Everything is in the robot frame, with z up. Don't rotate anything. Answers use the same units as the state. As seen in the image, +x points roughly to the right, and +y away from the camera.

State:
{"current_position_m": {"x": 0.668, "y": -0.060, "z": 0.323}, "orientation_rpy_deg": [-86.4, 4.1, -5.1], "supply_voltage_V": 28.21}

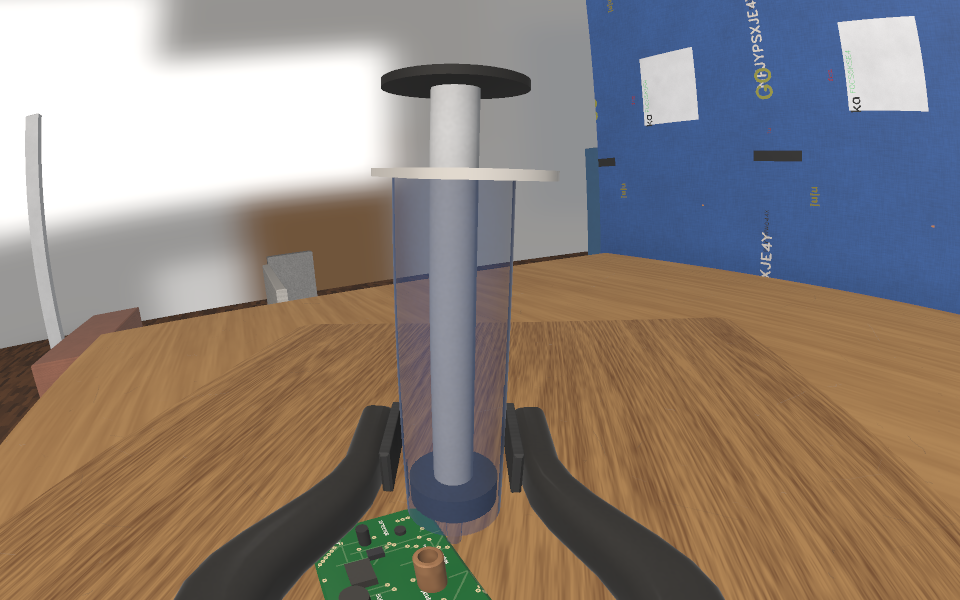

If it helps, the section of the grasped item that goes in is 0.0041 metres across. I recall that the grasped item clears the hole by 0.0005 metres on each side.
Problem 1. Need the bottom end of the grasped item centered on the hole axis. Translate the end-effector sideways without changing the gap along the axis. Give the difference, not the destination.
{"x": -0.007, "y": -0.001, "z": 0.000}
